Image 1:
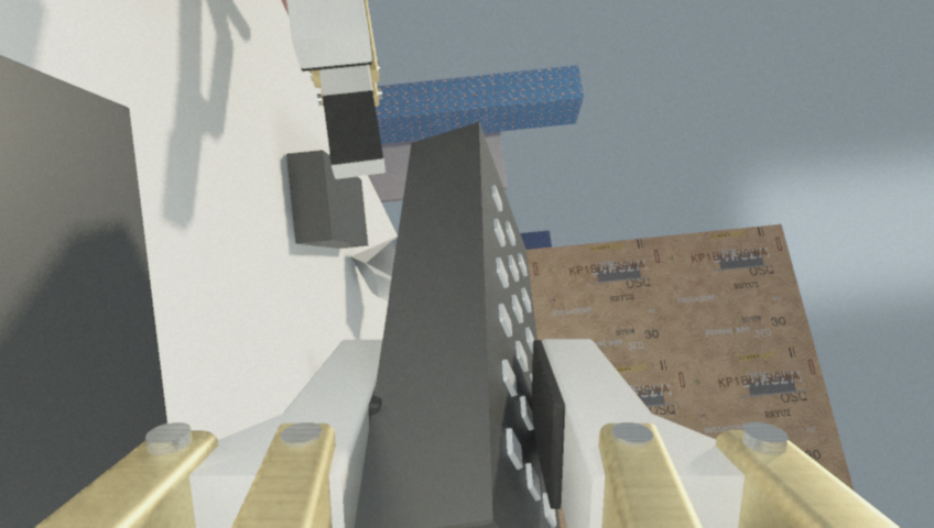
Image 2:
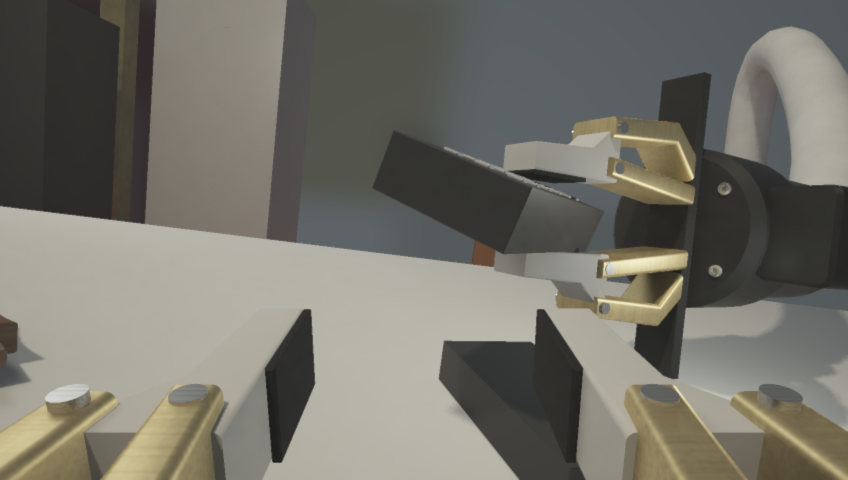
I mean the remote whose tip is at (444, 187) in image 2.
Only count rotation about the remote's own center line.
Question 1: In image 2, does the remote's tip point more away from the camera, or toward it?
Toward
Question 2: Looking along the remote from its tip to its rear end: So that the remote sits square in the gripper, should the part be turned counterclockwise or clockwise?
Counterclockwise
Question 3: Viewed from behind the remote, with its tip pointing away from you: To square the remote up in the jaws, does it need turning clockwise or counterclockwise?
Clockwise
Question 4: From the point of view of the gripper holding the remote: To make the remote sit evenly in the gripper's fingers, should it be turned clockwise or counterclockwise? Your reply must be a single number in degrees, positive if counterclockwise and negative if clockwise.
-19
